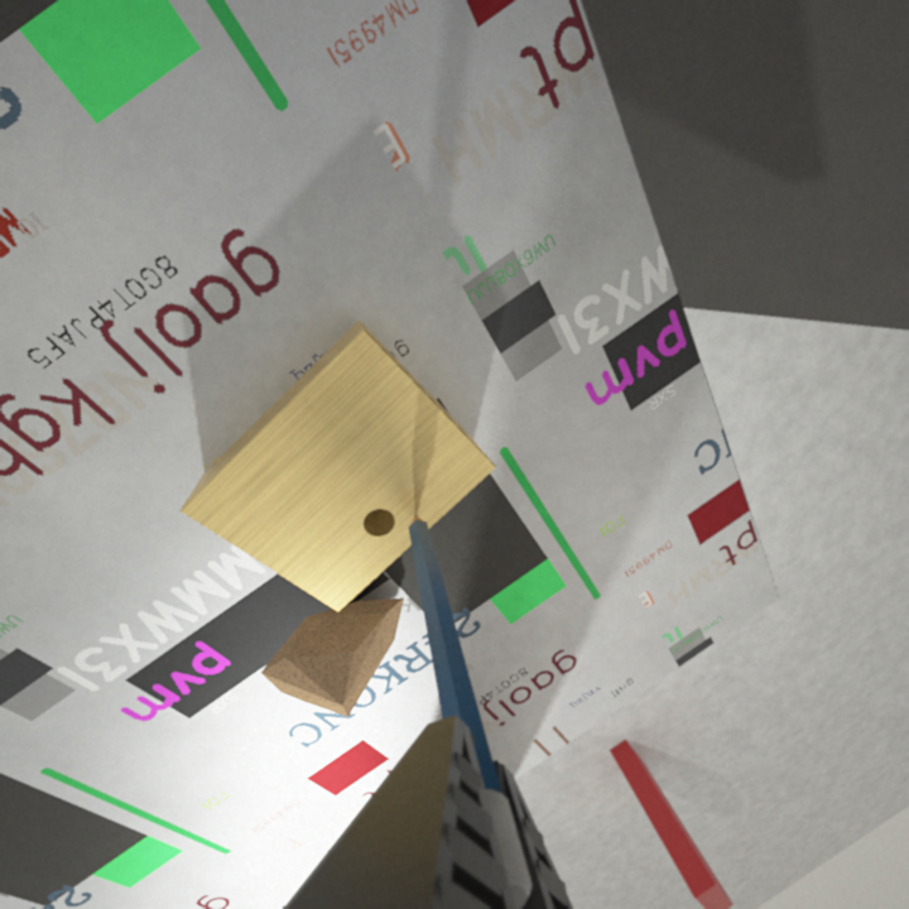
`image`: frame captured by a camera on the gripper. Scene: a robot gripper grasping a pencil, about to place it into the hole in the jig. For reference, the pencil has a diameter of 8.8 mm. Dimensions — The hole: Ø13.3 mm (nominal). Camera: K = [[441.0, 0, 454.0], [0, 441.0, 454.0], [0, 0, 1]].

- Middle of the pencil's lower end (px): [415, 515]
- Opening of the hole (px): [379, 522]
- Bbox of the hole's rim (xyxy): [363, 508, 395, 536]
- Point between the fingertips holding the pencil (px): [472, 750]
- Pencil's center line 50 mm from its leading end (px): [430, 580]
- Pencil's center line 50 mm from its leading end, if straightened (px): [441, 592]
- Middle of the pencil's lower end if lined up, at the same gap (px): [379, 523]
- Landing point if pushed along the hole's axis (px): [415, 515]

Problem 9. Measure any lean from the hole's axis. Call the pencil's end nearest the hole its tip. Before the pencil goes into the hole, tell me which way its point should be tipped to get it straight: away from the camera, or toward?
Toward

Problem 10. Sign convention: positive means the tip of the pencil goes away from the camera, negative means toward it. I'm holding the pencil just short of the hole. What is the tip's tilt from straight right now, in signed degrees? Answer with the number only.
6.3

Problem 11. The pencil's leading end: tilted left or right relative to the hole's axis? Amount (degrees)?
Right, 2.8 degrees
